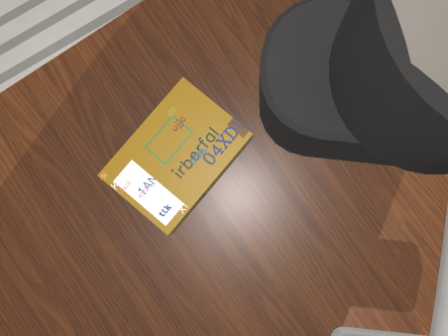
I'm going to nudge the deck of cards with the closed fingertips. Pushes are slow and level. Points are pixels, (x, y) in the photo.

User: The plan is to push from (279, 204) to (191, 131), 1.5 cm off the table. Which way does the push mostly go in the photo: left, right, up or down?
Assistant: left

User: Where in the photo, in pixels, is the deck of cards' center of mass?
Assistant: (177, 156)

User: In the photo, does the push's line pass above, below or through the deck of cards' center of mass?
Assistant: Above it

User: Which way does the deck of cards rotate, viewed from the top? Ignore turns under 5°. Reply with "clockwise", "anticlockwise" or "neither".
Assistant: anticlockwise
